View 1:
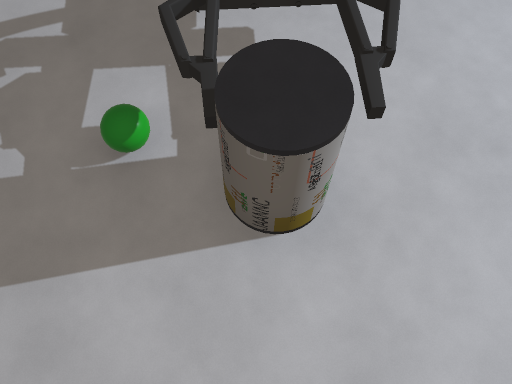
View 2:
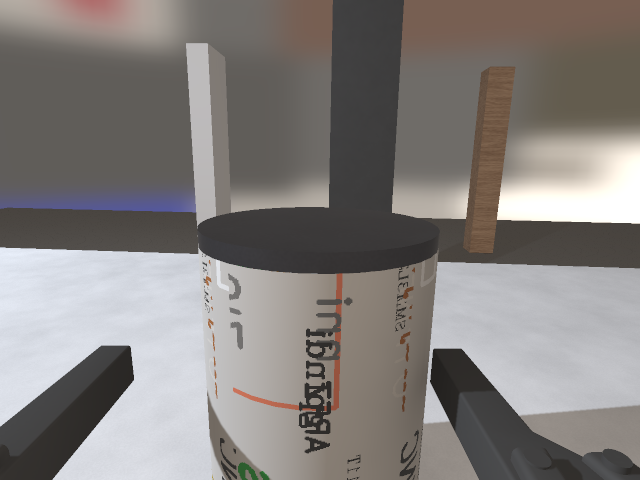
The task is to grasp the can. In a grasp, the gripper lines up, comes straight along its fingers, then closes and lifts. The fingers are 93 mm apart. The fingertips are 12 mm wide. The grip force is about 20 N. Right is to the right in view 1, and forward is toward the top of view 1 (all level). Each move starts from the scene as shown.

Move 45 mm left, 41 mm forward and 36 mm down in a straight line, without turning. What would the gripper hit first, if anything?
Nothing

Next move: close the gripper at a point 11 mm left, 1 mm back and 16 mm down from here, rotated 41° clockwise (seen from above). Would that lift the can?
Yes.

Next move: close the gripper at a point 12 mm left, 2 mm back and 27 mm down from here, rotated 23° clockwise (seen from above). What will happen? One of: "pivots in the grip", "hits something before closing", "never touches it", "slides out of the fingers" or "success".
success
